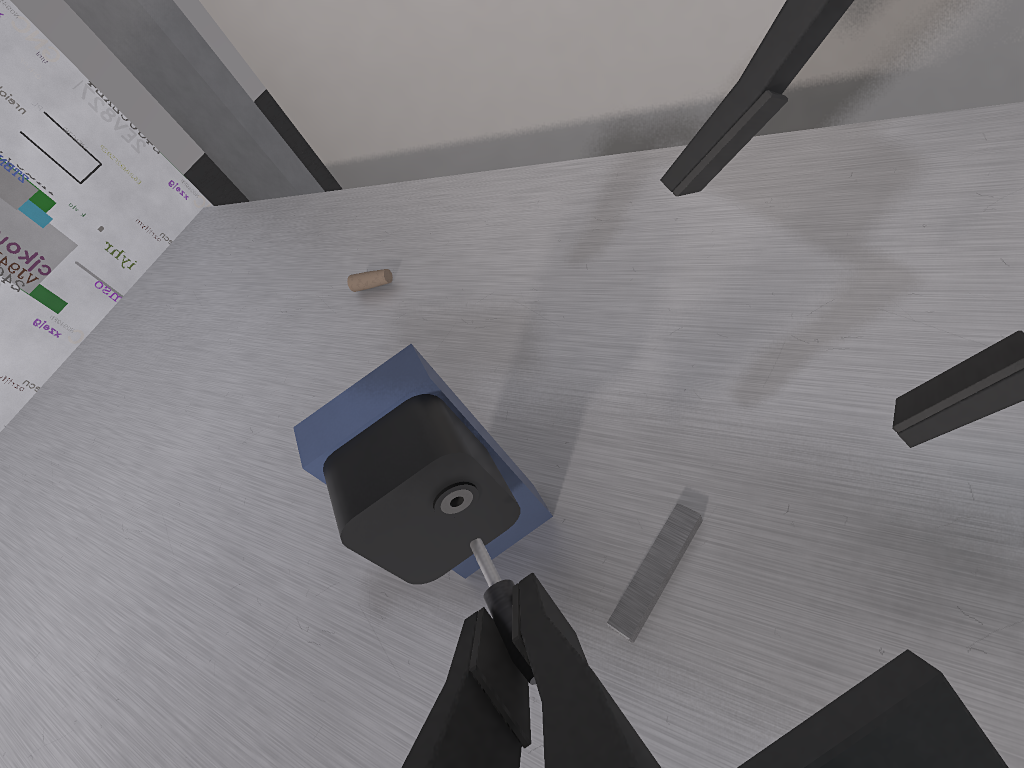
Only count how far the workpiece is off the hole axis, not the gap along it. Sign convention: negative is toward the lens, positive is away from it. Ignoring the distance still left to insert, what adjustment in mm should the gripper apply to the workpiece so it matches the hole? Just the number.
-7.7

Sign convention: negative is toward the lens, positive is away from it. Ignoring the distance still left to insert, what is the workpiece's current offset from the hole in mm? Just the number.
7.7

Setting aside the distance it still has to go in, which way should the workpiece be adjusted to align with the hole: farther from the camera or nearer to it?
Nearer
